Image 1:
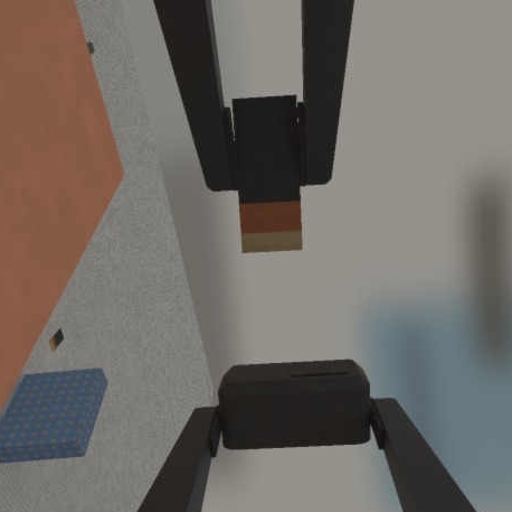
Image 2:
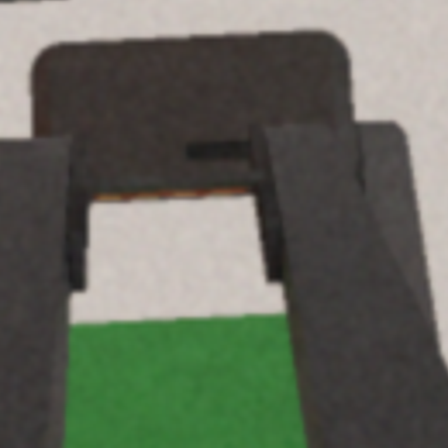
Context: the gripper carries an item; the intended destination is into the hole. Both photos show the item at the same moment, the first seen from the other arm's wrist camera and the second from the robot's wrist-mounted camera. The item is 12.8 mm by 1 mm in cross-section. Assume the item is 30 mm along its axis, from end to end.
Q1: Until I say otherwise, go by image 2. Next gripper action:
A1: Shift the item 9 mm to the right and 5 mm toward the top of the picture. Then slide it straight in.
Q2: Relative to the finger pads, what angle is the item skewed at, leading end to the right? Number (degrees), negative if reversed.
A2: 0
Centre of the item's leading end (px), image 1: (272, 251)
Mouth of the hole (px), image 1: (318, 374)
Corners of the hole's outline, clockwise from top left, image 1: (289, 374), (346, 371), (347, 374), (289, 377)
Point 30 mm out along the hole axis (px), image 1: (312, 245)
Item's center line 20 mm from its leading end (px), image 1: (267, 151)
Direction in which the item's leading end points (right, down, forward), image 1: [0.05, 0.97, 0.24]
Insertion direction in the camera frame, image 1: [0.06, 0.97, 0.25]
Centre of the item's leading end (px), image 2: (169, 190)
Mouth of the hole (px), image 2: (249, 149)
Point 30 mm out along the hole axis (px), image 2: (266, 132)
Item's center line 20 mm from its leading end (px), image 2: (170, 183)
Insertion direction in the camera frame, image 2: [0.05, 0.17, 0.98]
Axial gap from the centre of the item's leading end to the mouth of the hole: 30 mm
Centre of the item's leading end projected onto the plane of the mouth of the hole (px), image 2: (170, 196)
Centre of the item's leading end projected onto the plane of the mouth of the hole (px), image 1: (280, 383)
